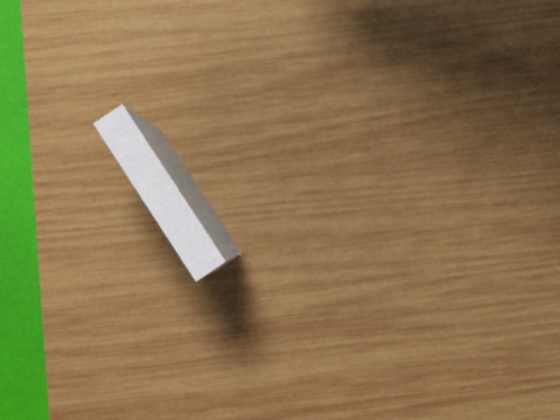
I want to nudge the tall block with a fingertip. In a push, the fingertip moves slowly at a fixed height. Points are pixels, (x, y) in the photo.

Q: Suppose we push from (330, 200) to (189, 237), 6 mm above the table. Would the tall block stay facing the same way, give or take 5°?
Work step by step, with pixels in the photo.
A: In the photo, it goes mostly left.
The center of mass is at (176, 195). Projected to the push's height, it's at (188, 198).
The push's line passes below the center of mass.
Pushing left, below the center of mass, turns it clockwise.
Answer: No
